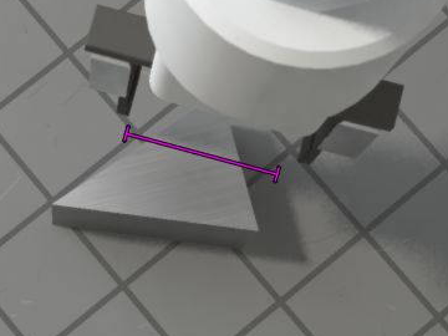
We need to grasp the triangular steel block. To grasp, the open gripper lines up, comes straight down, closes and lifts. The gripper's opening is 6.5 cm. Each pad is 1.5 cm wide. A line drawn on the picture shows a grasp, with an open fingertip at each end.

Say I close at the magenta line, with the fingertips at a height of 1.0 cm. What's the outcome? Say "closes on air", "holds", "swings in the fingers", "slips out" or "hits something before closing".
slips out
